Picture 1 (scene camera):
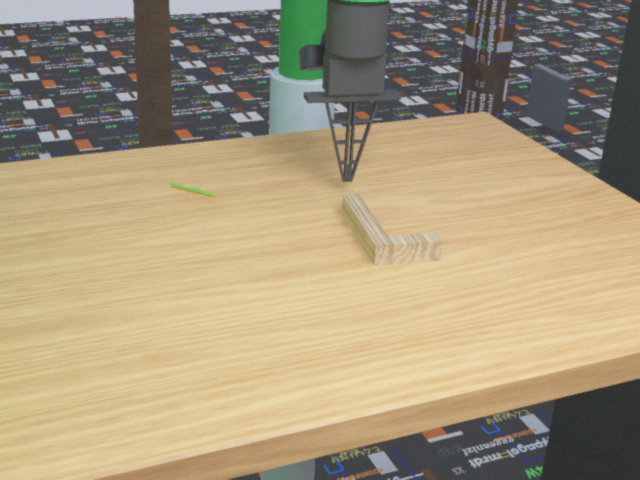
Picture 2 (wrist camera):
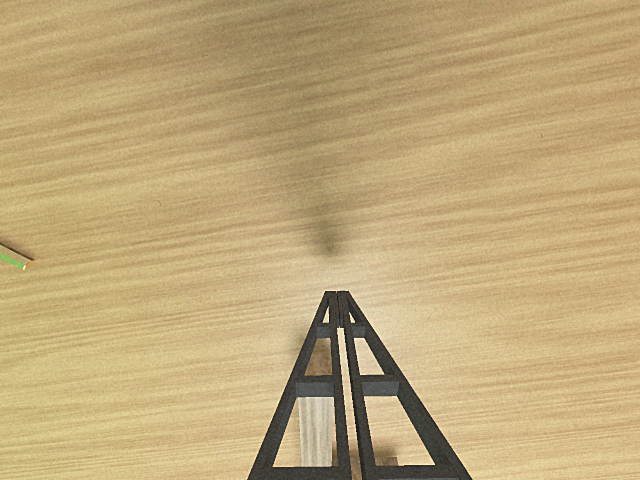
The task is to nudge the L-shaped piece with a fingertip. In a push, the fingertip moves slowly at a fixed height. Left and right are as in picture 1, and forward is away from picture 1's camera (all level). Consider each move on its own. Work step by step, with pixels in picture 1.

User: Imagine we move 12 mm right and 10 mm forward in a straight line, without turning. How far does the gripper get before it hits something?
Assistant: Path of the gripper's tip: (347, 181) to (358, 177)
Height above the table: 14 mm to 14 mm
Nothing is in the way.
Answer: All the way

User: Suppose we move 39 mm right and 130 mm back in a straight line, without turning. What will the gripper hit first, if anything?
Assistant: Path of the gripper's tip: (347, 181) to (393, 238)
Height above the table: 14 mm to 14 mm
After 46 mm, a finger hits the L-shaped piece at (358, 193).
Answer: The L-shaped piece

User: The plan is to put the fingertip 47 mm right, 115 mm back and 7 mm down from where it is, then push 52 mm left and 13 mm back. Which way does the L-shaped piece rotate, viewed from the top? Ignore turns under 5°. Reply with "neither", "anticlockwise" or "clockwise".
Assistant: Center of mass: (380, 233)
Path: (399, 237) to (344, 241)
Looking along the push, its line passes 5 mm left of the center of mass.
Pushing on the left turns it clockwise.
Answer: clockwise

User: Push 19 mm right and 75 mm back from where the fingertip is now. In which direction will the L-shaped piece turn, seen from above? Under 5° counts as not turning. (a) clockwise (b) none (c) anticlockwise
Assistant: Center of mass: (380, 233)
Path: (347, 181) to (368, 212)
The line of the push goes through the center of mass.
That leaves almost no lever to turn it.
Answer: b

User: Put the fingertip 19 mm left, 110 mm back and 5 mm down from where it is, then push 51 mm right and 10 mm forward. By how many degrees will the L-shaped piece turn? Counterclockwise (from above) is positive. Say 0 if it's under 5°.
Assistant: Center of mass: (380, 233)
Path: (329, 231) to (382, 228)
Looking along the push, its line passes 13 mm left of the center of mass.
Pushing on the left turns it clockwise.
Answer: -25
